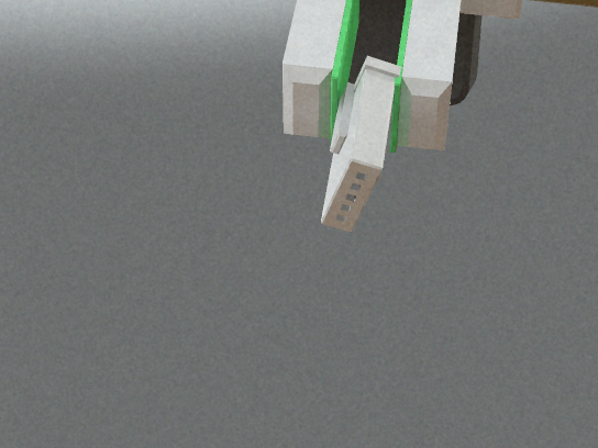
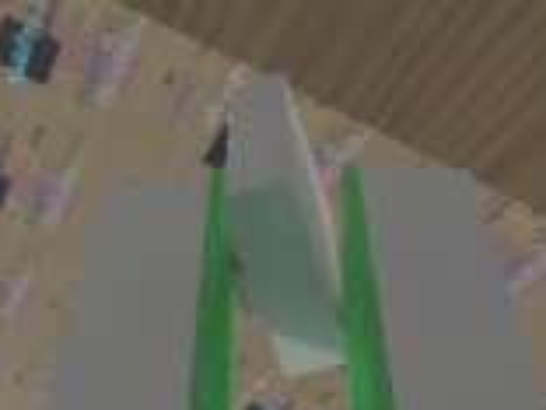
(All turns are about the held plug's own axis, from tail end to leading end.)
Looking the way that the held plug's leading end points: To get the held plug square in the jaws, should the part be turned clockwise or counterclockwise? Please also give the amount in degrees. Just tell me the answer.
clockwise, 16 degrees
